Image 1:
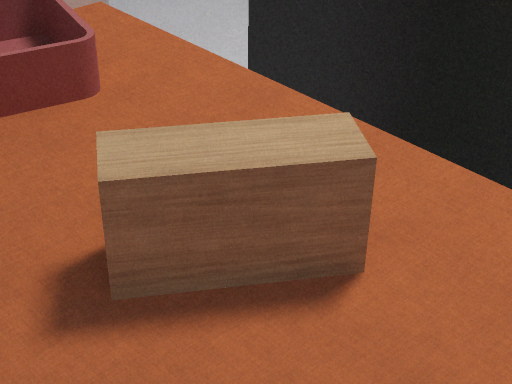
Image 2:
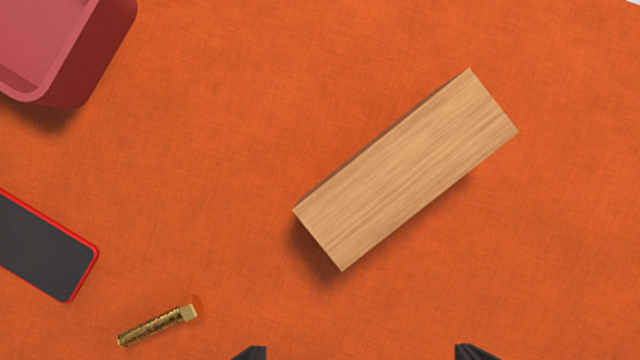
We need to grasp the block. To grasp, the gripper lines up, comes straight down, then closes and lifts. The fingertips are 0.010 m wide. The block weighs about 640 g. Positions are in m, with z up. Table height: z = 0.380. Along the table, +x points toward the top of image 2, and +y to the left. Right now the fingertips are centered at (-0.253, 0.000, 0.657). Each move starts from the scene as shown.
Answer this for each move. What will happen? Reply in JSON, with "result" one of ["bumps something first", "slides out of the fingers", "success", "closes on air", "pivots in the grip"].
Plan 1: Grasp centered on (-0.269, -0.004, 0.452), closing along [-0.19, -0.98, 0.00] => {"result": "slides out of the fingers"}
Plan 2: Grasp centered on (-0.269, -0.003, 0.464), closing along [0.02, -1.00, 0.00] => {"result": "slides out of the fingers"}
